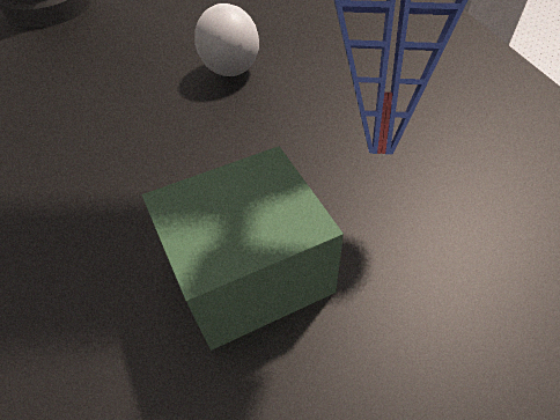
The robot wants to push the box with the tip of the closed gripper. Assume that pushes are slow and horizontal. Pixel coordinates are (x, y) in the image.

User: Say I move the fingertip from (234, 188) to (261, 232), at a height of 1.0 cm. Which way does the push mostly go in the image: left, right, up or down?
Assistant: down

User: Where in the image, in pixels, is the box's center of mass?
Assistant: (245, 246)

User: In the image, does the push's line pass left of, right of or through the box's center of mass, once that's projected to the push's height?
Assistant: Right of it

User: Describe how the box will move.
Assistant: It slides, and turns clockwise by about 15° (seen from above).
